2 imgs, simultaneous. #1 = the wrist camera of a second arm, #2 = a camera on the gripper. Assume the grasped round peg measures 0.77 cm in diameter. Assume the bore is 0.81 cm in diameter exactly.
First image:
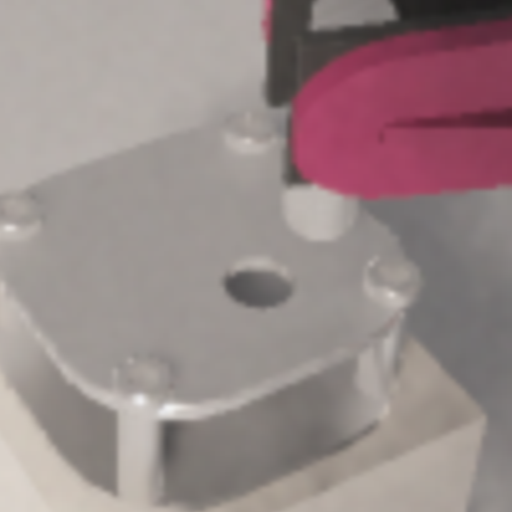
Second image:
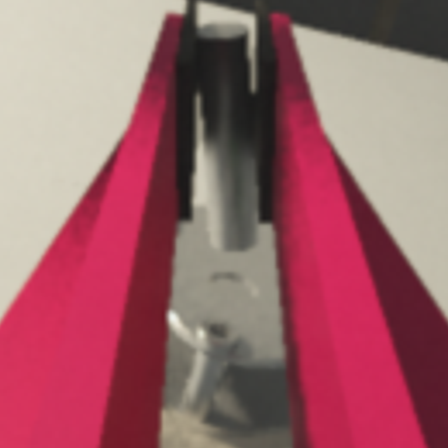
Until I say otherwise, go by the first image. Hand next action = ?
Tilt the grasped round peg's upper end 17° further from the camera, pivoting on its tip. Shift the grasped round peg 5.7 mm to the left and 0.9 mm further from the camera. Then push it straight in.
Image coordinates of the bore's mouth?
(259, 282)
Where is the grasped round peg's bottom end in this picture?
(319, 209)
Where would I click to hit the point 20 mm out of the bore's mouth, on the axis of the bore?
(272, 145)
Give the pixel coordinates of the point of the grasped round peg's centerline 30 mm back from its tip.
(349, 41)
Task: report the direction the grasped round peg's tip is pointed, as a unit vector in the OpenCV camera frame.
[-0.04, 0.55, 0.84]
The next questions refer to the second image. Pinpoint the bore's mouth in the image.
(232, 286)
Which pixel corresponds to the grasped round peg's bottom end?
(235, 239)
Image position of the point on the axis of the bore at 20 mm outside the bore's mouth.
(261, 185)
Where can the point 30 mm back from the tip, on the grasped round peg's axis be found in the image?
(223, 55)
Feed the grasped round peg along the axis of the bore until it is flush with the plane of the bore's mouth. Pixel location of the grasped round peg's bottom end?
(217, 302)
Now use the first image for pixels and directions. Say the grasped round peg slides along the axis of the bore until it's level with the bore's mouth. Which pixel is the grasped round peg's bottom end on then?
(309, 294)
